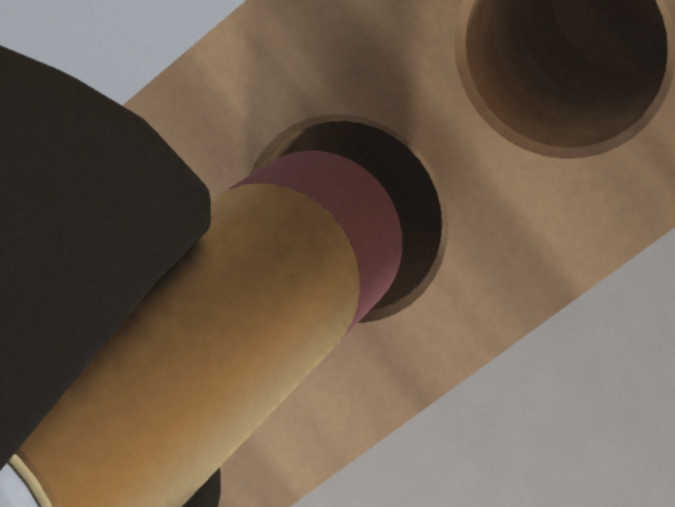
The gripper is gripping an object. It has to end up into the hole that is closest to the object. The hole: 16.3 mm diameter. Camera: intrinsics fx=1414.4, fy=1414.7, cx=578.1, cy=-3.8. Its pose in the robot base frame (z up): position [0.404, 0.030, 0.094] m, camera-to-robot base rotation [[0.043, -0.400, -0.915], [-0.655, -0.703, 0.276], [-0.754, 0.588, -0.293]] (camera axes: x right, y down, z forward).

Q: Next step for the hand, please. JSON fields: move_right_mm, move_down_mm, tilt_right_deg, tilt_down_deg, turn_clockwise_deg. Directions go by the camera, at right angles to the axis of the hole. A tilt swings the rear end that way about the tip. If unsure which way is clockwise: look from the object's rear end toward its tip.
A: {"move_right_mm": 1.6, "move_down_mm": -1.0, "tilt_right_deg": 0, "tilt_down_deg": 0, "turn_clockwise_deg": 0}
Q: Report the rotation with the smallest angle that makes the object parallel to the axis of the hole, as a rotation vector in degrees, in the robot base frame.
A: [0, 0, 0]
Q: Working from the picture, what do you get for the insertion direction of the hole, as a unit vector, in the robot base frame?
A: [-0.83, 0.24, -0.51]
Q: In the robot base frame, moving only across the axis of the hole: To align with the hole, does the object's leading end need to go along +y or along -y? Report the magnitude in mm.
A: -y, 0.5 mm
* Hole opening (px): (344, 219)
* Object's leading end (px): (320, 235)
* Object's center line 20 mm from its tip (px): (211, 322)
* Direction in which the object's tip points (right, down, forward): [0.19, -0.13, 0.97]
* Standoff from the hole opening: 1.4 mm
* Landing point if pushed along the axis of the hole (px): (326, 229)
